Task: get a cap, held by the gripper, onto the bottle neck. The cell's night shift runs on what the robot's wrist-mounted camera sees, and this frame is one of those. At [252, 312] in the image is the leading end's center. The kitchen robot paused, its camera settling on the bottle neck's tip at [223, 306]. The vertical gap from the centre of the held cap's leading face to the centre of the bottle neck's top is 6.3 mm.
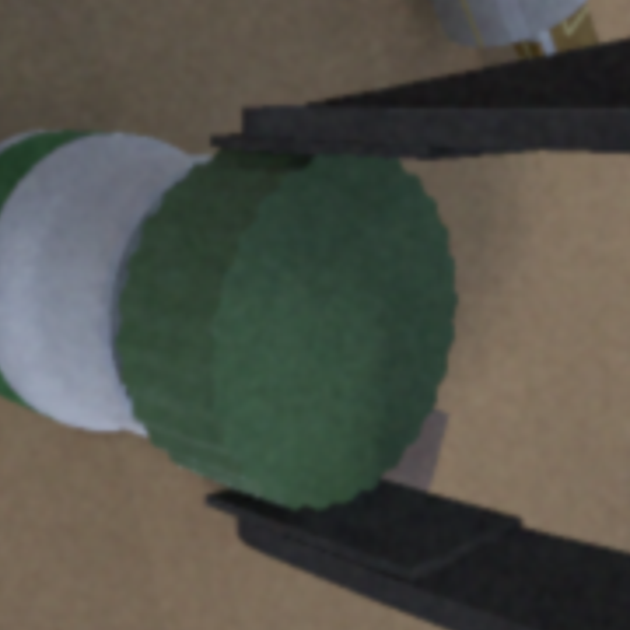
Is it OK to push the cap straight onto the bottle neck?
Yes. It's lined up and straight, so slide it straight on.

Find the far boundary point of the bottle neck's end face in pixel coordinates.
[315, 325]

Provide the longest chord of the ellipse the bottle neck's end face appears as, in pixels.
282

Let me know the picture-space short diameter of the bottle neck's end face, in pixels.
205

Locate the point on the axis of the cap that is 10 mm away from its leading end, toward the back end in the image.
[302, 322]

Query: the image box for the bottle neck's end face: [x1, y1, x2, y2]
[109, 165, 320, 444]

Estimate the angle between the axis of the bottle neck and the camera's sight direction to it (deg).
43.8

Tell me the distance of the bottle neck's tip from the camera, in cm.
17.6 cm

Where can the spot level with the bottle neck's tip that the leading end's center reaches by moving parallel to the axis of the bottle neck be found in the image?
[222, 306]
